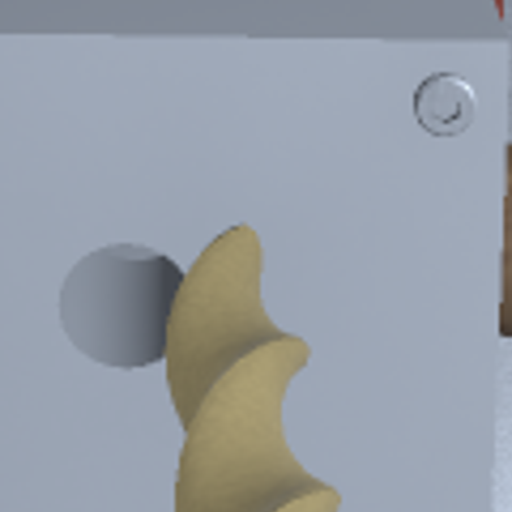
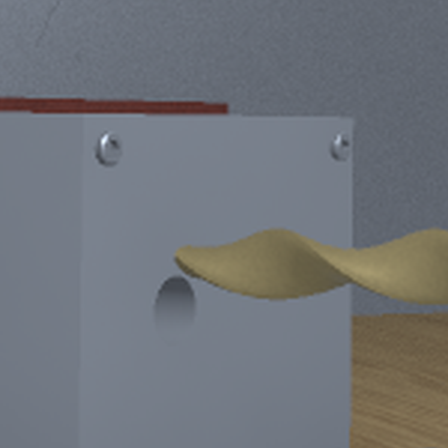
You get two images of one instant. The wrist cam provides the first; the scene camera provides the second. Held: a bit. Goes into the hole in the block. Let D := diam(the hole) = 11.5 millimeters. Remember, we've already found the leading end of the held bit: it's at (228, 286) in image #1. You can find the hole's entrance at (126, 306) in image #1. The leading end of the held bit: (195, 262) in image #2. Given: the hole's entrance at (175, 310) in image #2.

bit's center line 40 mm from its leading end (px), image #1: (254, 477)
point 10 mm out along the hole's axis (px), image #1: (122, 347)
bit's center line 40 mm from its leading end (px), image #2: (410, 266)
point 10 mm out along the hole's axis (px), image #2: (223, 315)
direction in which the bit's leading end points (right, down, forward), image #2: [-0.80, 0.05, 0.60]
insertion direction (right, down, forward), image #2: [-0.80, 0.01, 0.60]
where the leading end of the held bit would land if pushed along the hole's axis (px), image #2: (158, 259)
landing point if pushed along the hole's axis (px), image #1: (228, 257)
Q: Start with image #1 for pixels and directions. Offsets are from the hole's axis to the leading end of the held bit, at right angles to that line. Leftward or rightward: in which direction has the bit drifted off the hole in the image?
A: Rightward
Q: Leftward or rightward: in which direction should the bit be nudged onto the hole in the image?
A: Leftward
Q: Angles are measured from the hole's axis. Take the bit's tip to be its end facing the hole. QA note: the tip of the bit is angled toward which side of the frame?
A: Left
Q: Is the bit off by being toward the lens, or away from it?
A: Toward the lens, 5 mm.
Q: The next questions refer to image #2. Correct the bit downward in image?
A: Yes
